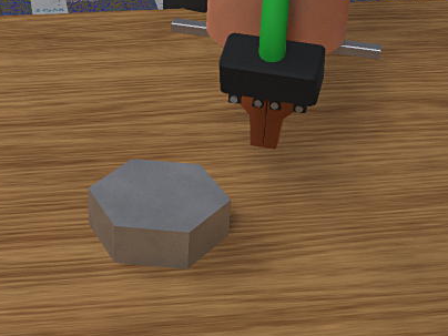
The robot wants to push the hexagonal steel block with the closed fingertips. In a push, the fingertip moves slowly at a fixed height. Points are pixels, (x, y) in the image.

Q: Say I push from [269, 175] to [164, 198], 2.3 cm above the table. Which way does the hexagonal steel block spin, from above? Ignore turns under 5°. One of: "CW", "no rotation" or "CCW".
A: no rotation
